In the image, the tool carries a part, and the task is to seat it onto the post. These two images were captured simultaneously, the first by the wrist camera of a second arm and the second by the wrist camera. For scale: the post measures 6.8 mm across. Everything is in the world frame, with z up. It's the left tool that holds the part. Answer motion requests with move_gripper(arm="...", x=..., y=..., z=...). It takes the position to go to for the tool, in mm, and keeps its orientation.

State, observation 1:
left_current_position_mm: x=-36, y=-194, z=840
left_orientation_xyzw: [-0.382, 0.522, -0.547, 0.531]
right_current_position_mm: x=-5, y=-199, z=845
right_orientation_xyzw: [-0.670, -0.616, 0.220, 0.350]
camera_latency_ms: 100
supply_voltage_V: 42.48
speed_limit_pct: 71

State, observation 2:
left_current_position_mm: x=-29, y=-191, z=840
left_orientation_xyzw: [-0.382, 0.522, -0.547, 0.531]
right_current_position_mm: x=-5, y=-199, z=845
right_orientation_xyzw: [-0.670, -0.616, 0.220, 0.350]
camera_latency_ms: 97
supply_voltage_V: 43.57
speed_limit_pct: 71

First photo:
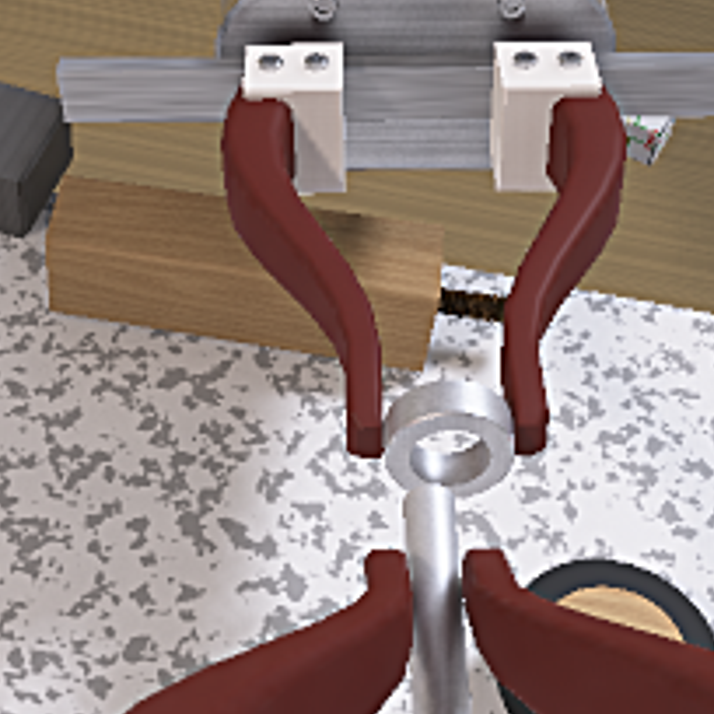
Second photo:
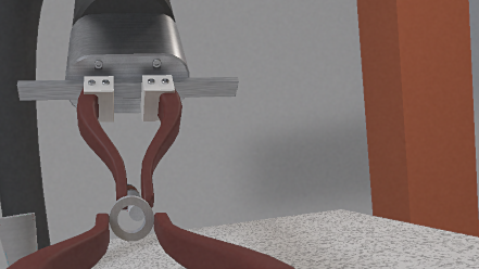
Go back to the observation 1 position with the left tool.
move_gripper(arm="left", x=-36, y=-194, z=840)

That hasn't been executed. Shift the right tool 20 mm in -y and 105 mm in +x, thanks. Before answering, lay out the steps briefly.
Now at x=-5, y=-199, z=845
Move by x=105, y=-20, z=0
x: -5 + 105 = 100
y: -199 - 20 = -219
z: 845 + 0 = 845
Answer: move_gripper(arm="right", x=100, y=-219, z=845)
